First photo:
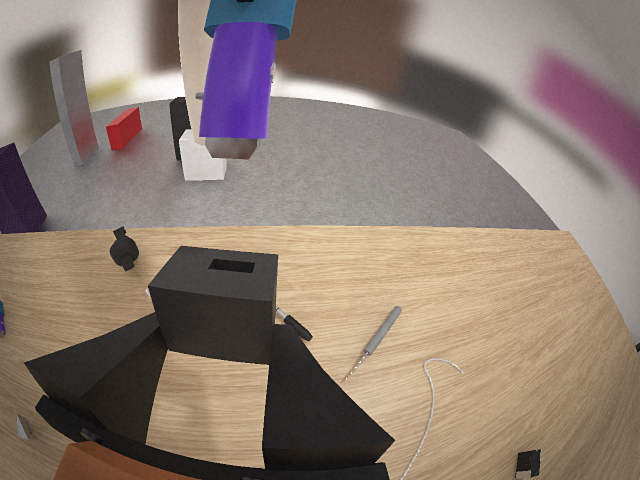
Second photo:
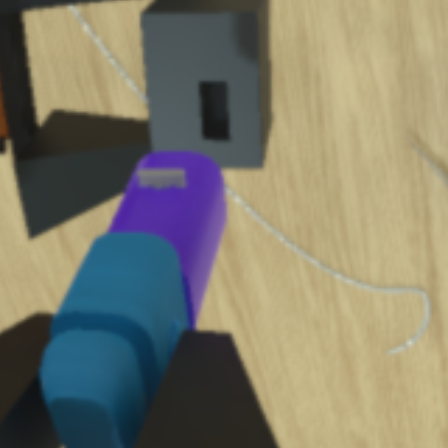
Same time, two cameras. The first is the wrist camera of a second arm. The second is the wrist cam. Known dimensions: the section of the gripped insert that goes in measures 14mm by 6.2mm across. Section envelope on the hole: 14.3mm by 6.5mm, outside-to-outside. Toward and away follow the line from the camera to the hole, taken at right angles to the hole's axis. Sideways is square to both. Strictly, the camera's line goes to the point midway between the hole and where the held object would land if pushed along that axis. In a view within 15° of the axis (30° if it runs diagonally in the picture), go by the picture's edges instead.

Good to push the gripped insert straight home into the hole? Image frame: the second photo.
Yes. It's lined up and straight, so push it straight in.
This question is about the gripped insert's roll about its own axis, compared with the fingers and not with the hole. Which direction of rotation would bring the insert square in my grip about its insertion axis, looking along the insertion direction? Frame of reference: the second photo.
Clockwise
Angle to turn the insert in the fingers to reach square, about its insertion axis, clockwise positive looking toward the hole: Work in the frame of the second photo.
+4°
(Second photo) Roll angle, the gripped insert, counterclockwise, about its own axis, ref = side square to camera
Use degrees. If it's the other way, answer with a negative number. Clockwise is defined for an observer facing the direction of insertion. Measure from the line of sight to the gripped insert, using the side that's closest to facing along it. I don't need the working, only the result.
24
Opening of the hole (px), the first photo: x=231, y=265
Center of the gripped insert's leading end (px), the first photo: x=232, y=157
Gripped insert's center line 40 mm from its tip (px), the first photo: x=249, y=19
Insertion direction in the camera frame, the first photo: [-0.13, 0.90, 0.41]
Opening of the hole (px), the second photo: x=214, y=111
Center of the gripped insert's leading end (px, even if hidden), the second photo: x=186, y=181
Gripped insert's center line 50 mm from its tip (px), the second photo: x=117, y=373
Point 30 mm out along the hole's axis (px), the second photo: x=190, y=172
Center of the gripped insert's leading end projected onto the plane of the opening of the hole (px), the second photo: x=214, y=111
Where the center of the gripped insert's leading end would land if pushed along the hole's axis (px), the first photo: x=231, y=265
